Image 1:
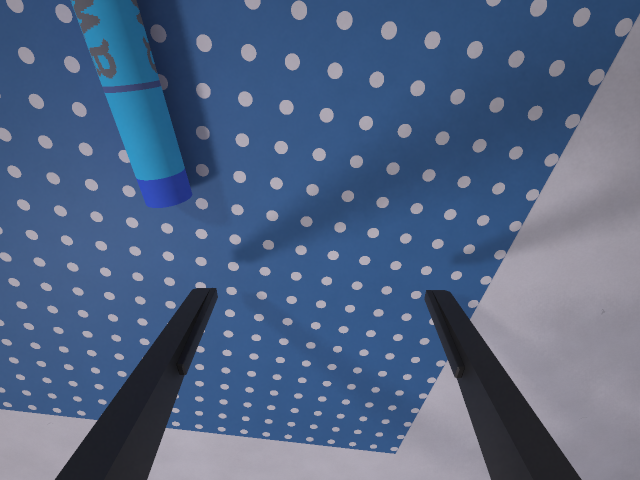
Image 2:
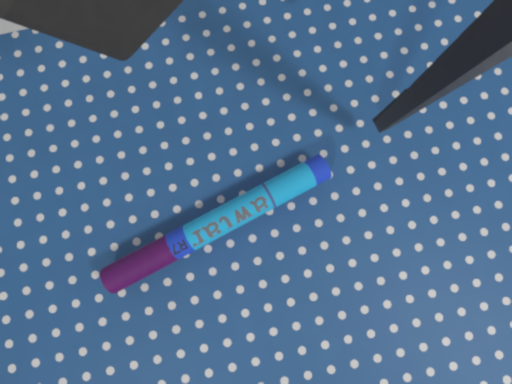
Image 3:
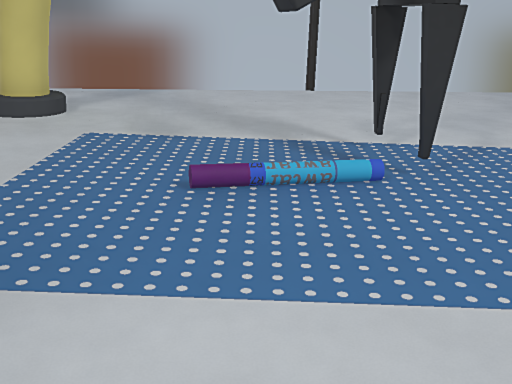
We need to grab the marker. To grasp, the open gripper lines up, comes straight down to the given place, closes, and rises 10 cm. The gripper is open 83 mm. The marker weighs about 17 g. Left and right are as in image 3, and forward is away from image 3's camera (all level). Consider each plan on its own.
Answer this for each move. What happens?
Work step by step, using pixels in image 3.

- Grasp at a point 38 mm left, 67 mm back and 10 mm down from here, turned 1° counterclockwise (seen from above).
Open fingertips: (348, 162) and (390, 193)
Their height above the table: 4 mm
Way in: clear.
The fingers overlap it by 12 mm from their tips.
Width at the pads: 15 mm
Once gripped, the pads press on it head-on.
Weight: about 17 g
Center of mass: (288, 173), 59 mm horizontally from the middle of where it's gripped
The pads can hold that.
Answer: It's held firmly, and lifts cleanly.

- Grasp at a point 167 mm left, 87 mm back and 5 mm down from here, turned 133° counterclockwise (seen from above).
Open fingertips: (141, 183) and (226, 160)
Their height above the table: 10 mm
Way in: clear.
The fingers overlap it by 4 mm from their tips.
They only catch its edge, so the first finger pushes it aside.
Answer: A finger catches its edge, and pushes it aside.

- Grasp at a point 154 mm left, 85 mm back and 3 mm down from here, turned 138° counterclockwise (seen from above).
Open fingertips: (166, 182) and (240, 158)
Their height above the table: 11 mm
Way in: clear.
The fingers overlap it by 5 mm from their tips.
They meet a corner or a slope.
That's too steep for friction to hold.
Answer: It slips out of the fingers as they lift.

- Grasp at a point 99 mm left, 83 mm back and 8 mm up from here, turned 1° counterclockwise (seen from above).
Open fingertips: (274, 142) and (302, 170)
Their height above the table: 22 mm
Way in: clear.
Between the pads: nothing. They close 6 mm short of it.
Answer: The fingers miss it, and close on air.

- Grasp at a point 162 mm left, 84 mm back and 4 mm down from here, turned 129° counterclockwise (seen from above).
Open fingertips: (146, 180) and (235, 159)
Their height above the table: 10 mm
Way in: clear.
The fingers overlap it by 5 mm from their tips.
They only catch its edge, so the first finger pushes it aside.
Answer: A finger catches its edge, and pushes it aside.

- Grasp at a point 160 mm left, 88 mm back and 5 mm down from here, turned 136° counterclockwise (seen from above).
Open fingertips: (153, 184) and (233, 160)
Their height above the table: 10 mm
Way in: clear.
The fingers overlap it by 6 mm from their tips.
They meet a corner or a slope.
That's too steep for friction to hold.
Answer: It slips out as the fingers close.

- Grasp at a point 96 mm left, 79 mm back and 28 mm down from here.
Open fingertips: (276, 186) and (302, 222)
Their height above the table: -14 mm
Way in: a finger hits the table at (274, 168).
Answer: A finger hits the table on the way in.
